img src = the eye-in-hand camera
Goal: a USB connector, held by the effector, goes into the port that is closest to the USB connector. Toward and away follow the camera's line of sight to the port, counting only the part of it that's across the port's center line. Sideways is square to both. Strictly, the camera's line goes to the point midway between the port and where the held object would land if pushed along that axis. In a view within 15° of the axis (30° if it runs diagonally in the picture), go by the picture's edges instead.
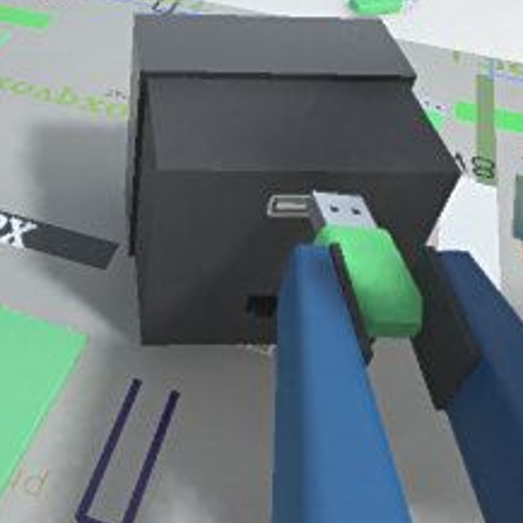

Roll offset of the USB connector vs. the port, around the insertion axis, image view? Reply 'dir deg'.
cw 9.2
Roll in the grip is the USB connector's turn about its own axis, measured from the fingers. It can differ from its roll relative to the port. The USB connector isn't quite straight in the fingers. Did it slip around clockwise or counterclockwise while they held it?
It slipped around clockwise, 9.2 degrees.
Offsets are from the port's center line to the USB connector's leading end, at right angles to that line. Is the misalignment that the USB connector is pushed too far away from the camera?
No
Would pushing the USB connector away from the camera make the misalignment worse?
No
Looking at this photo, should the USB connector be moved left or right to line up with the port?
It should be moved left.
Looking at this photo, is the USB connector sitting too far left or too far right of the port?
It's sitting too far right.
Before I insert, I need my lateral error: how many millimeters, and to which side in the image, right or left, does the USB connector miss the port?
7.6 mm, right
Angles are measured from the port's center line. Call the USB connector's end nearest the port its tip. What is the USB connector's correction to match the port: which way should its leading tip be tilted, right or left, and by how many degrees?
Right, 3.0 degrees
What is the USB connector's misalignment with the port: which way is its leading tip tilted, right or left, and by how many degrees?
Left, 3.0 degrees
